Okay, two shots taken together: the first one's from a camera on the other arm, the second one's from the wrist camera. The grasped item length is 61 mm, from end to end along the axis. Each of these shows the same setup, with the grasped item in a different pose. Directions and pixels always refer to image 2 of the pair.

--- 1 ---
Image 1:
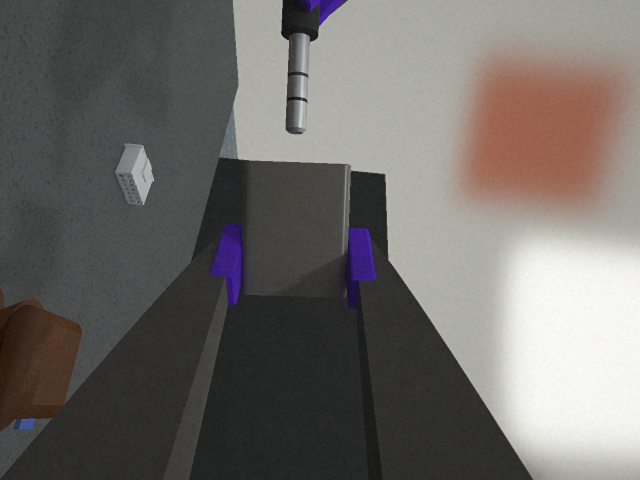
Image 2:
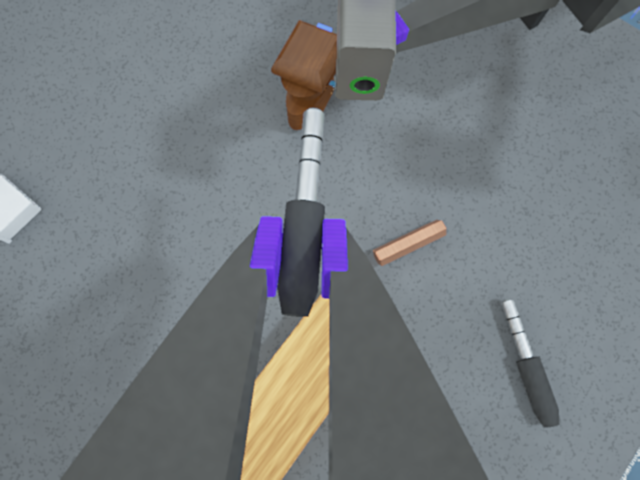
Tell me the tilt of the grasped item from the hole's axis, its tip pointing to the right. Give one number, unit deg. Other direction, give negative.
3

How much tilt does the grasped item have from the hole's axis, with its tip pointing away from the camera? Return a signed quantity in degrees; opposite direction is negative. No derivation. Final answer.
1

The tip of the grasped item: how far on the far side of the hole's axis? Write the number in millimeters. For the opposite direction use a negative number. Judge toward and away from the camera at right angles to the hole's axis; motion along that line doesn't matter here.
-3.9
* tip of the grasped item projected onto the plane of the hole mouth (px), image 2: (315, 77)
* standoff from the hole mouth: 11.7 mm

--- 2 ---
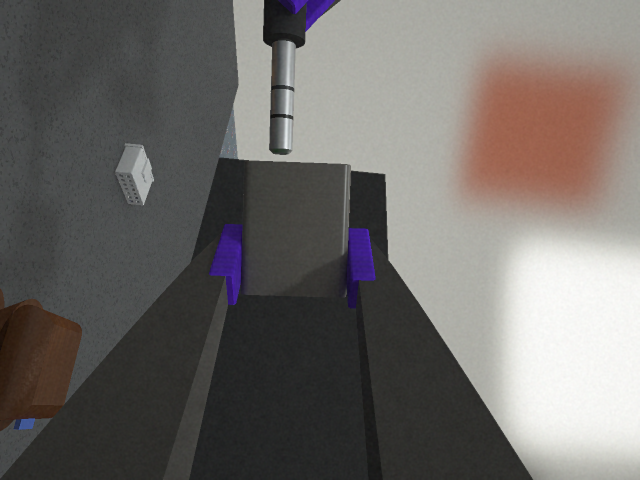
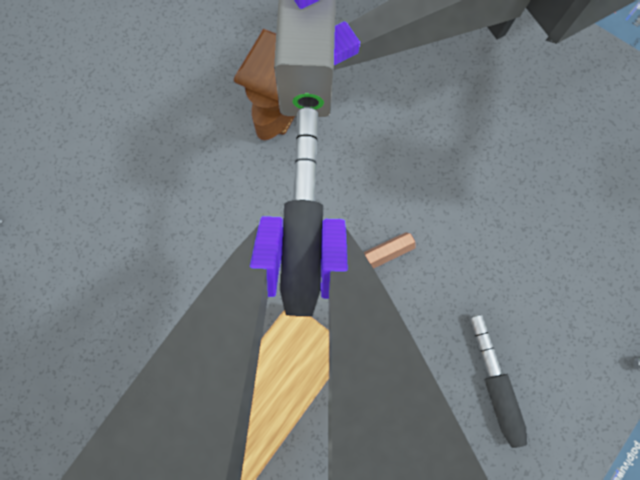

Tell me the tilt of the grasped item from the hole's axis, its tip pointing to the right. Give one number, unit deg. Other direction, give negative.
0

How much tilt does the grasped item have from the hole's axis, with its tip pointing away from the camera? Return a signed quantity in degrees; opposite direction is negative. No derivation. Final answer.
0

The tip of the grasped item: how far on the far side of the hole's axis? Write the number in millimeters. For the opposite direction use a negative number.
0.0
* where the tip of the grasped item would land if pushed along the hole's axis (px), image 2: (308, 102)
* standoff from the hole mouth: 3.0 mm

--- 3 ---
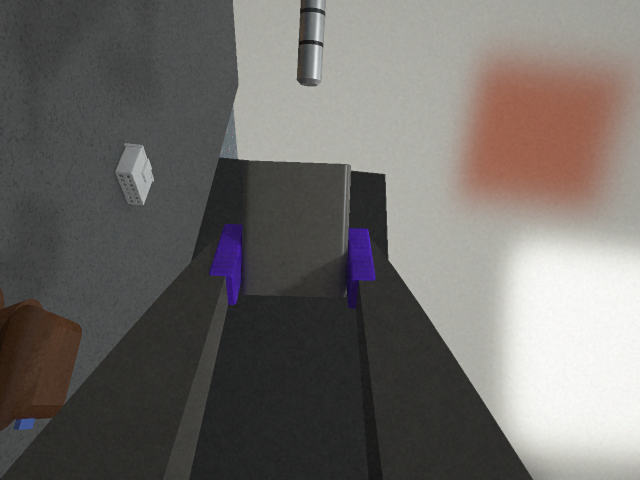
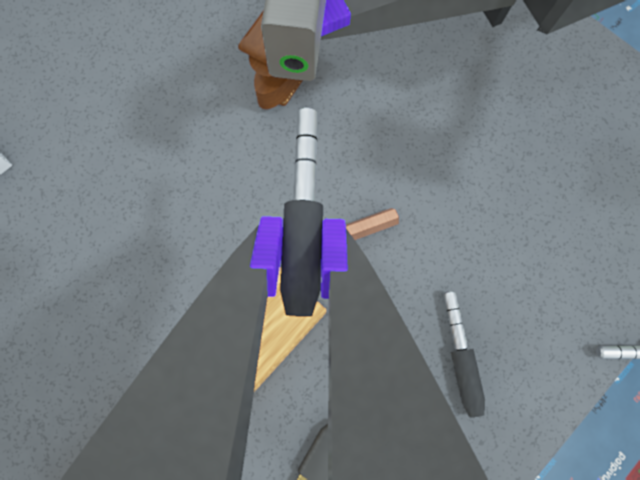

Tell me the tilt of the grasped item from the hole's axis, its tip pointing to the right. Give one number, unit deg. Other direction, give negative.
-5

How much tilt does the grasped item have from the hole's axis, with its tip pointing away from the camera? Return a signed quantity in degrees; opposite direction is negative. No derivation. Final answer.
2

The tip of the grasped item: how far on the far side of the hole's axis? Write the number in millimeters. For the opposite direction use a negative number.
-7.9
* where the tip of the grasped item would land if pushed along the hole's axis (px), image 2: (316, 53)
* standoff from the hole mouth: 19.7 mm

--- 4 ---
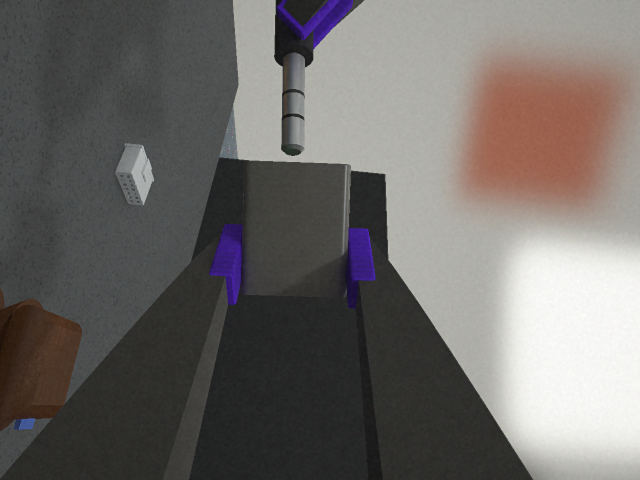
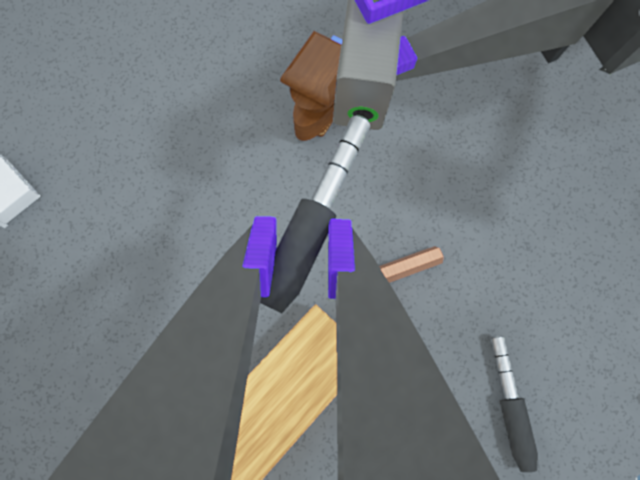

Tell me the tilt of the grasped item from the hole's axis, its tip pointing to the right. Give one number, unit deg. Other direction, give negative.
18

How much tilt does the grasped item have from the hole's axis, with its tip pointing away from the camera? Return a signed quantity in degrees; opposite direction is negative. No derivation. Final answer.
-1

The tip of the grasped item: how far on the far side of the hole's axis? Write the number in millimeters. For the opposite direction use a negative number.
-3.3
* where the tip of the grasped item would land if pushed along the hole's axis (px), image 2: (363, 109)
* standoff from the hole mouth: 3.5 mm

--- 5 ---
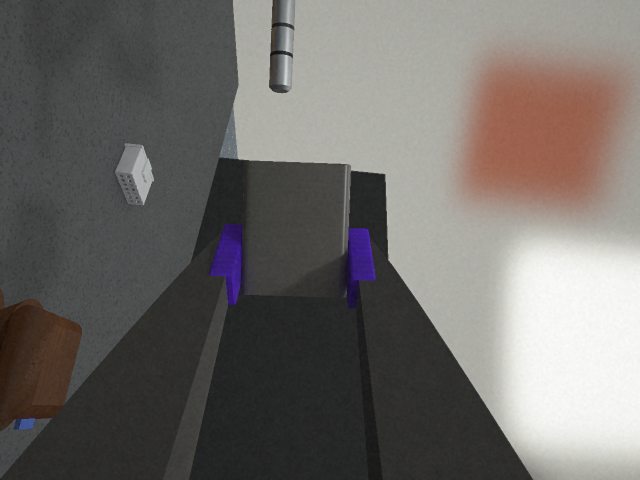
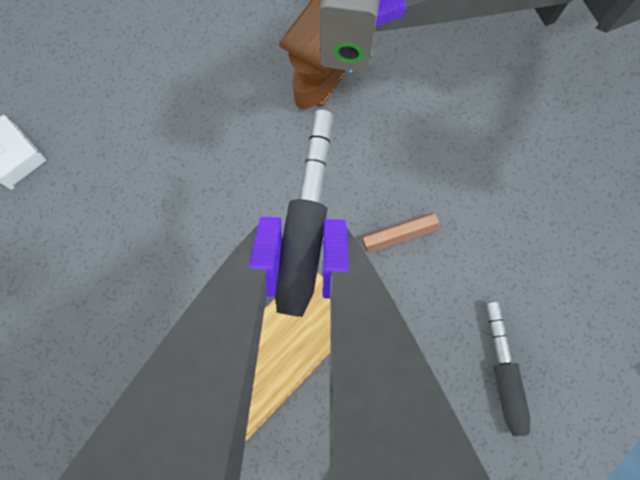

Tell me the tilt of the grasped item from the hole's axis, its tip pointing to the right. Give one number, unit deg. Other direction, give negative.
0

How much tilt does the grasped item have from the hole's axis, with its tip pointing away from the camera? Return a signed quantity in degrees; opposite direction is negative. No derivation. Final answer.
1

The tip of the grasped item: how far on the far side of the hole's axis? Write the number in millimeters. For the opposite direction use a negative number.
1.3
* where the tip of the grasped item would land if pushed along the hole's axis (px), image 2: (334, 53)
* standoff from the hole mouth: 21.0 mm

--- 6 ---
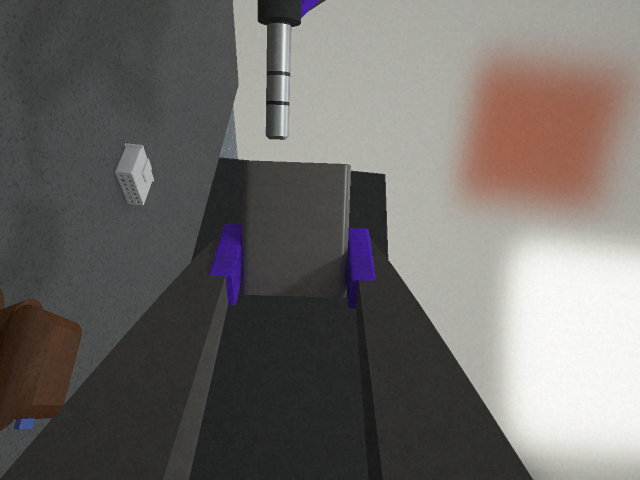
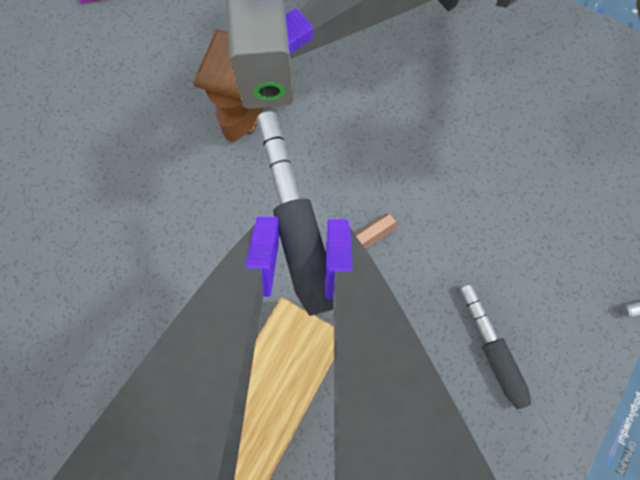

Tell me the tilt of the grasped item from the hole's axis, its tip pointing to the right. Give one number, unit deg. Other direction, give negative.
-10

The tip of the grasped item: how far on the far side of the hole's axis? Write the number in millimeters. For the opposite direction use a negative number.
1.3
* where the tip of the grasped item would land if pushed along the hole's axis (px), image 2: (263, 94)
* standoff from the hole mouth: 7.0 mm
